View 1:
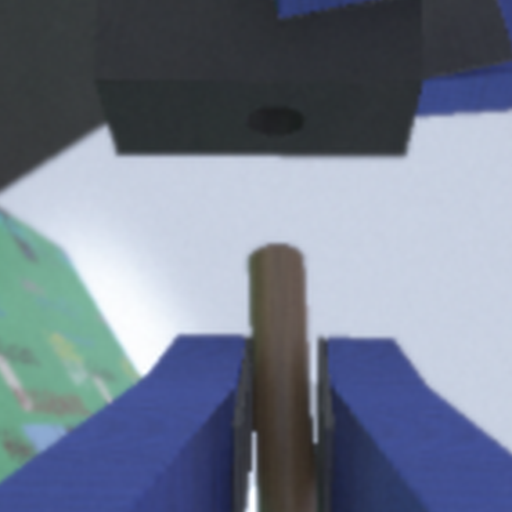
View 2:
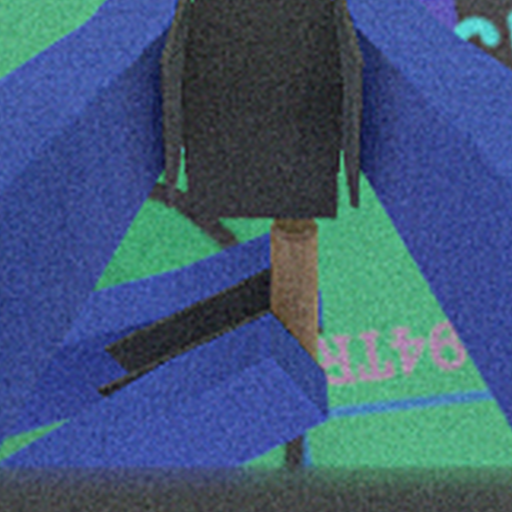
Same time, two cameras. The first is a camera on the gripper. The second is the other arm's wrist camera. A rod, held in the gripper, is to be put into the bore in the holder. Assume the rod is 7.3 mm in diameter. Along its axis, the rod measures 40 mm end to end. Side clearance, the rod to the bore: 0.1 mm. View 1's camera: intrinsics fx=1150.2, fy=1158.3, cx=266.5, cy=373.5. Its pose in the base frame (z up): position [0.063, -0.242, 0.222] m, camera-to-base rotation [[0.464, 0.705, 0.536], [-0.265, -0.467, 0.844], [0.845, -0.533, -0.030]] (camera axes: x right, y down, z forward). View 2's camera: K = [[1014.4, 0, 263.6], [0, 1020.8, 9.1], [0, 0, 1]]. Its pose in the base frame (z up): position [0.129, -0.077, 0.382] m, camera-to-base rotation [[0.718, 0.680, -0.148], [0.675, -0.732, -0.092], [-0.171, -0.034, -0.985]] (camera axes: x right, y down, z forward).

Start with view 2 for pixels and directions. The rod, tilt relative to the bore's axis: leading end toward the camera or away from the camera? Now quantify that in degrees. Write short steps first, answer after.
Leading end at [294, 222]
20 mm back along its center line: [294, 322]
If it were straight, that would be at [292, 318]
The difference has a component of 4.1 px toward the camera
At about 4.67 px/mm, that's 4.1 / 4.67 = 0.9 mm
Its back end leans asin(0.9 / 20) = 3° that way, so its leading end points away from the camera
=> 3° away

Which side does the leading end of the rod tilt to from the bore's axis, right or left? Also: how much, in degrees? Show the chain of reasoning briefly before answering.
Leading end at [294, 222]
20 mm back along its center line: [294, 322]
If it were straight, that would be at [292, 318]
The difference has a component of 2.6 px right
At about 6.17 px/mm, that's 2.6 / 6.17 = 0.4 mm
Its back end leans asin(0.4 / 20) = 1° that way, so its leading end points left
=> 1° left

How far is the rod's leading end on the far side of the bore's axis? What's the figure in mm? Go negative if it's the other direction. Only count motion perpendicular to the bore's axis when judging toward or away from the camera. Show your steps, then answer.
View 2: leading end at [294, 222], bore at [262, 139]
View 1: leading end at [275, 251], bore at [275, 121]
Let g be the gap along the axis, d the offset away from view 2's camera, and s the offset to the right in view 2
s ≈ 4.8 mm
In view 2 it looks 12.6 mm out along the axis: 0.8 g - 0.59 d + 0.01 s = 12.6
In view 1 it looks 0.1 mm across the axis (right is positive): -1.0 d + 0.02 s = 0.1
Solving: g = 15.7 mm, d = 0.0 mm
=> 0.0
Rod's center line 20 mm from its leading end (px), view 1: [282, 405]
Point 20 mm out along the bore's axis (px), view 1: [274, 270]
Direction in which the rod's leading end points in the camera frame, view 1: [-0.04, -0.96, 0.26]
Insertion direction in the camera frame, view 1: [0.01, -0.96, 0.28]
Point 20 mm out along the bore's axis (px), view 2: [262, 244]
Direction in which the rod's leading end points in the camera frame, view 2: [-0.02, -0.89, -0.45]
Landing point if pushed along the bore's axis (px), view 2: [295, 139]
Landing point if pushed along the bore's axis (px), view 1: [276, 139]

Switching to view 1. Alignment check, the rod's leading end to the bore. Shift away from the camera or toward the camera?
Toward

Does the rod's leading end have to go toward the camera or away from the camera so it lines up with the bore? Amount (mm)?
4.8 mm toward
